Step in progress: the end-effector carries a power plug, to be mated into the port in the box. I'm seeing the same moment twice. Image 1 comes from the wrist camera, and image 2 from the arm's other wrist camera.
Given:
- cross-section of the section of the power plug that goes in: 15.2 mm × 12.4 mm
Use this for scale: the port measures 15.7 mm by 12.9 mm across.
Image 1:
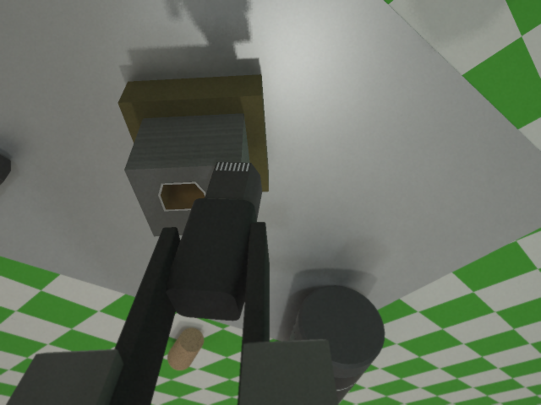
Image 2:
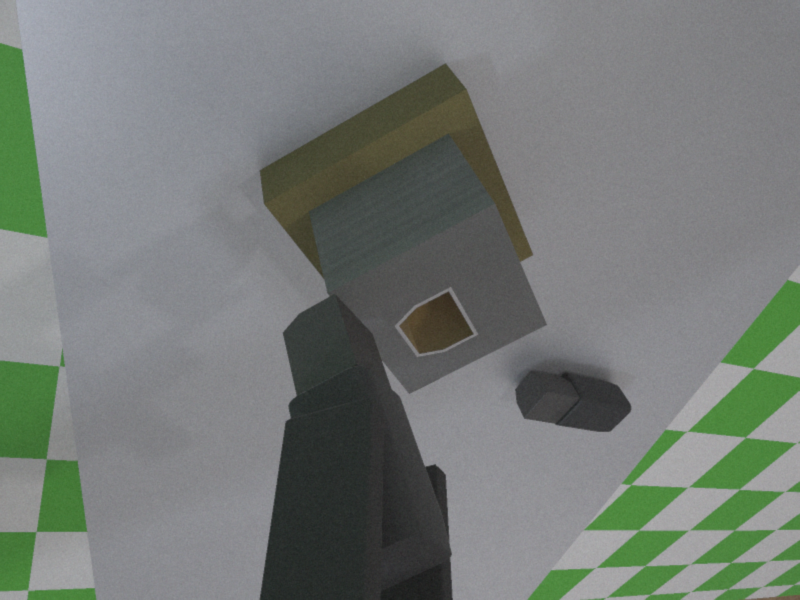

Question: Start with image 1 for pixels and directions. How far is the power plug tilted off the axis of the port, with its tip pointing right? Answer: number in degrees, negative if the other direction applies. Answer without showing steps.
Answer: +7
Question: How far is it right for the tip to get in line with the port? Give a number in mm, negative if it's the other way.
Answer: -16.7
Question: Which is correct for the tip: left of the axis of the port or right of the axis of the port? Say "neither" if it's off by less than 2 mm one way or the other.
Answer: Right
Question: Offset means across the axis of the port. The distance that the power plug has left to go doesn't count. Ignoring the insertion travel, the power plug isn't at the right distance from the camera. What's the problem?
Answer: It's too close to the camera.
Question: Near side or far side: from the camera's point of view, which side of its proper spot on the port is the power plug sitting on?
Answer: Near side
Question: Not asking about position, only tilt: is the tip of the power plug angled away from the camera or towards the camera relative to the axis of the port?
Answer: Towards
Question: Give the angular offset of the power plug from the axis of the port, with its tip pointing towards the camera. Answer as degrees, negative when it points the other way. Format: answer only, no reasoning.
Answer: +2
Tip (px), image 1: (236, 176)
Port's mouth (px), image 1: (182, 196)
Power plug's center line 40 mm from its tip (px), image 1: (207, 290)
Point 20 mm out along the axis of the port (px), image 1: (174, 241)
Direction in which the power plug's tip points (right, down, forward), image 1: [0.12, -0.74, 0.67]
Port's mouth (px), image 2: (435, 326)
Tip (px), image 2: (325, 329)
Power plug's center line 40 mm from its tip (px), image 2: (385, 537)
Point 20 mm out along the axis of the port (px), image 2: (464, 397)
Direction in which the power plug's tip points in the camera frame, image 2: [-0.29, -0.72, 0.63]
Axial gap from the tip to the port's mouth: 8.2 mm
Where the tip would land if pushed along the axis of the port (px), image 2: (320, 301)
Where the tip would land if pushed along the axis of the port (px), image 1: (237, 159)
